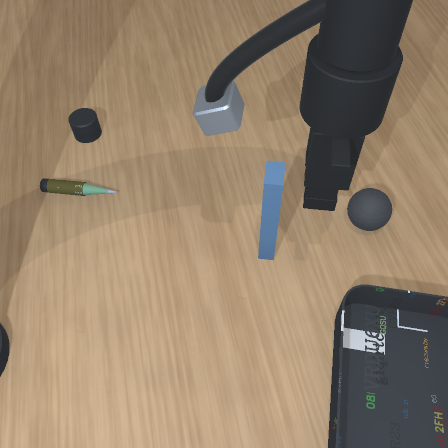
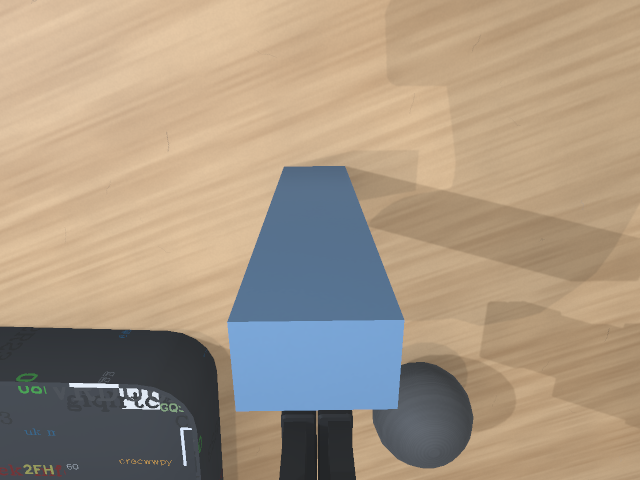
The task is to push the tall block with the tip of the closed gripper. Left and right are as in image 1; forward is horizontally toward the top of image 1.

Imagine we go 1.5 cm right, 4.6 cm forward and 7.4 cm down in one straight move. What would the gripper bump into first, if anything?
Nothing
